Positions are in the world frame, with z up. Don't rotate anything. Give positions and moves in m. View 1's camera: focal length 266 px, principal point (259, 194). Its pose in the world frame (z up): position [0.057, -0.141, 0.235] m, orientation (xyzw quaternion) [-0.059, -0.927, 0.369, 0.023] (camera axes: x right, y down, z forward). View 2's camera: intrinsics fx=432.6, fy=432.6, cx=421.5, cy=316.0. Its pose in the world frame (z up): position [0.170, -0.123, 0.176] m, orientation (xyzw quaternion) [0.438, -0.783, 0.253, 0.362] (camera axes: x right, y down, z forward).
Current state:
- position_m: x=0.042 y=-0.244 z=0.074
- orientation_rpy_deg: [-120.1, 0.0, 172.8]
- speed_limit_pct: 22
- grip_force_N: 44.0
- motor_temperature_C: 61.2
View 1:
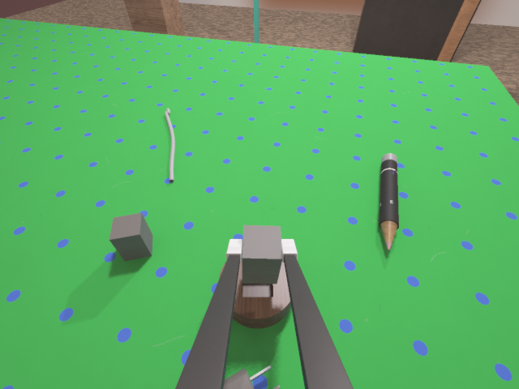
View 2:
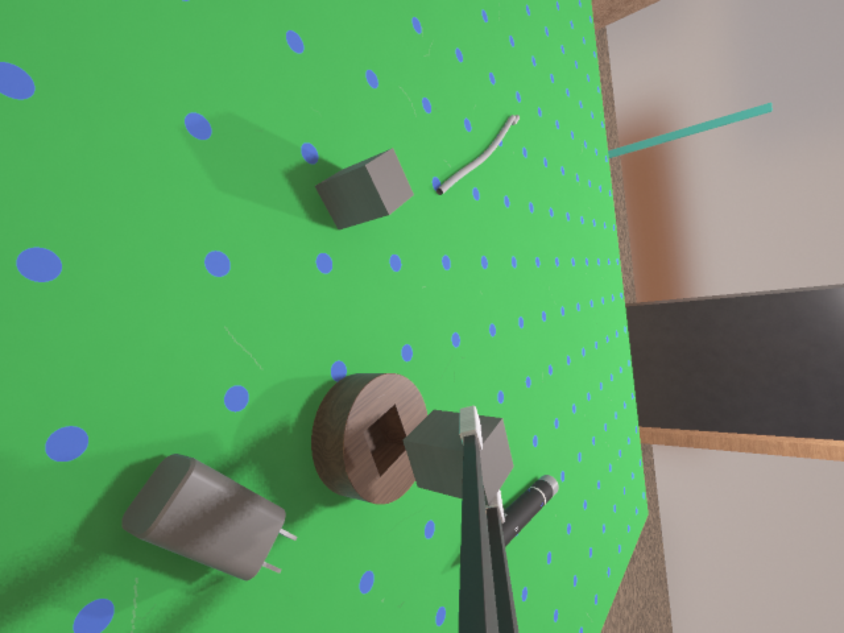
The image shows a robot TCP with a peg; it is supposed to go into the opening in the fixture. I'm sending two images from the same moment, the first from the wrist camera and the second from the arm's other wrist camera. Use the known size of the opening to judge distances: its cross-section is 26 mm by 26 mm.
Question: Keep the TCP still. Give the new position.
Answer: x=0.042 y=-0.244 z=0.074
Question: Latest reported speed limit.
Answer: 22%
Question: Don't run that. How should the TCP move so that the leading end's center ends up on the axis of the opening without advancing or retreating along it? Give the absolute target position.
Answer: x=0.044 y=-0.244 z=0.074
